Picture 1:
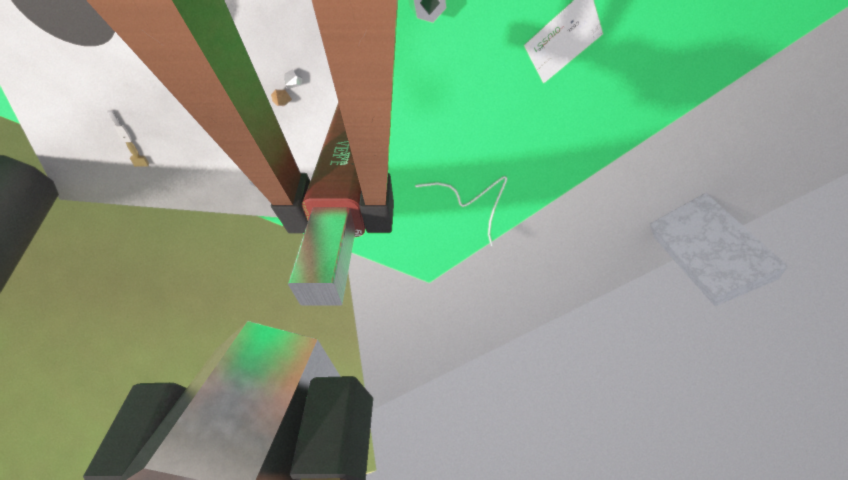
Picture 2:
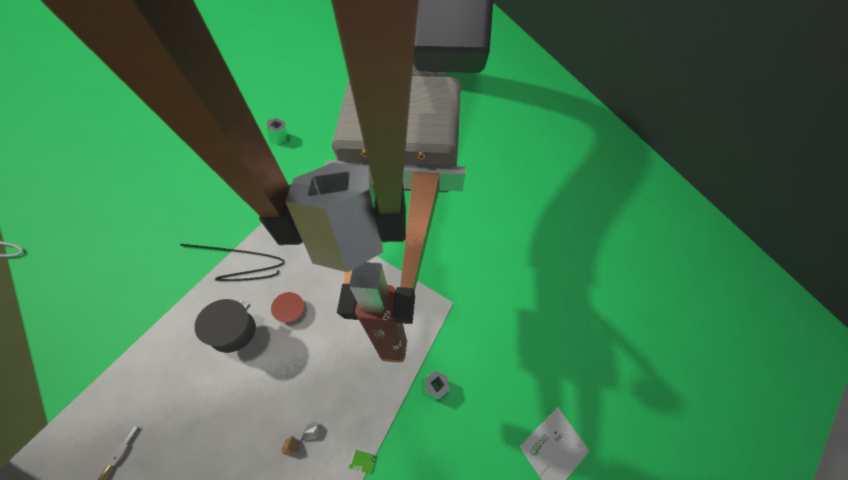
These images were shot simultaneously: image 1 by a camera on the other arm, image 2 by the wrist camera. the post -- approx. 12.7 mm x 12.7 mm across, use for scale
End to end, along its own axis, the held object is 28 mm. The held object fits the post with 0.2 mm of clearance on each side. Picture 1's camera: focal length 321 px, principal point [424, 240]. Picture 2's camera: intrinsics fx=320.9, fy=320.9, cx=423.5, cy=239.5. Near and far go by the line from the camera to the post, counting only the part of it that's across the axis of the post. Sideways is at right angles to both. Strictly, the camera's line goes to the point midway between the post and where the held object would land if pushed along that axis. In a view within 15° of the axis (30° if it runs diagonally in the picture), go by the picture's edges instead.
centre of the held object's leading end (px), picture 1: [281, 363]
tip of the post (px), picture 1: [316, 294]
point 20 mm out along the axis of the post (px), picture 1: [298, 366]
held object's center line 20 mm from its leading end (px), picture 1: [233, 456]
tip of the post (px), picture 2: [365, 274]
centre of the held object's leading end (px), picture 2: [349, 245]
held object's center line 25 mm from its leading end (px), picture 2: [331, 190]
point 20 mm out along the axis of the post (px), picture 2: [356, 251]
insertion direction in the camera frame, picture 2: [0.02, 0.55, 0.84]
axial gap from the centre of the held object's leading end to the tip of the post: 20.2 mm
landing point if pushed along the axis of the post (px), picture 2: [358, 269]
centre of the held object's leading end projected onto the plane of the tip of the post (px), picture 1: [301, 290]
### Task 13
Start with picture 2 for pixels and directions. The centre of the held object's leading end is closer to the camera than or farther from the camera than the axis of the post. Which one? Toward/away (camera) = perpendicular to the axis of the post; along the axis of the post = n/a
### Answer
farther
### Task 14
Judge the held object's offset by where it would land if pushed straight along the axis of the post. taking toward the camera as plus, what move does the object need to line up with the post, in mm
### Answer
+3.7 mm
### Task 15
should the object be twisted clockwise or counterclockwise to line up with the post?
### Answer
clockwise
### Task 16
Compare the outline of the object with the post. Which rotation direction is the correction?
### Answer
Clockwise
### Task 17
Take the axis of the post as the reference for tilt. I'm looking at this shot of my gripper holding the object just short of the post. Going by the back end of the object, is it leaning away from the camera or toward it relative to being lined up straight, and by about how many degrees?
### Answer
Away from the camera, 16°
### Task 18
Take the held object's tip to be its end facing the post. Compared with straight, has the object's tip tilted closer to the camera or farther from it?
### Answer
Closer to the camera.
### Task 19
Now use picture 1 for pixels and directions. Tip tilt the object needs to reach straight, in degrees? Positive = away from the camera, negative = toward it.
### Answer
-13°
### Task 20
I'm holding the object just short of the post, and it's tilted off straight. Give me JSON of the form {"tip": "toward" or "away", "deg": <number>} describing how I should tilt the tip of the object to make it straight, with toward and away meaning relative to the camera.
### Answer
{"tip": "toward", "deg": 13}
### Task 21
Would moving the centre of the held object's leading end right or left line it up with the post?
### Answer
right
